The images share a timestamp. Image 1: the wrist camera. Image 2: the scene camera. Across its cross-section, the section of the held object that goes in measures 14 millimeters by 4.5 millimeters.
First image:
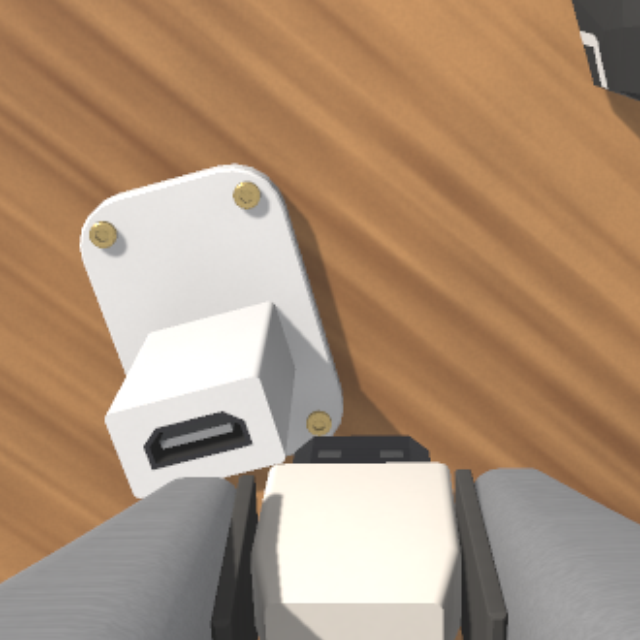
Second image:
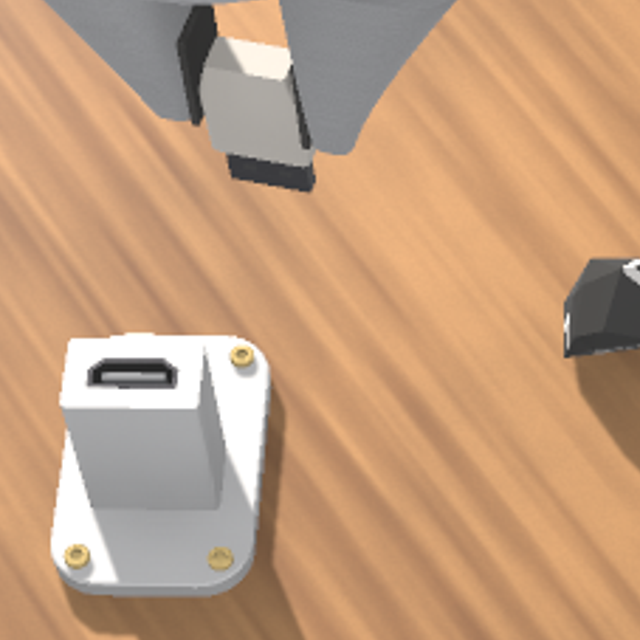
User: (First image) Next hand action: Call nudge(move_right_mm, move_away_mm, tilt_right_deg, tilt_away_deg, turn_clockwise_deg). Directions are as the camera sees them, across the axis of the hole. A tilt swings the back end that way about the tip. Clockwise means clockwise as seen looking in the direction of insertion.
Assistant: nudge(-20.5, 23.0, 2, -1, -14)
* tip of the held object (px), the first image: [361, 454]
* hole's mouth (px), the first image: [195, 438]
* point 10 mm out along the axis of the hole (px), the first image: [185, 471]
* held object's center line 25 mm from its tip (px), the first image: [355, 603]
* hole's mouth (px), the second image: [132, 373]
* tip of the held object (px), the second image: [275, 176]
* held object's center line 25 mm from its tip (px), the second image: [254, 76]
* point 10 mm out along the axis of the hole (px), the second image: [124, 340]
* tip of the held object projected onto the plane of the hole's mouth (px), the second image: [298, 320]
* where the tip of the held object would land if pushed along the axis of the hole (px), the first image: [356, 318]
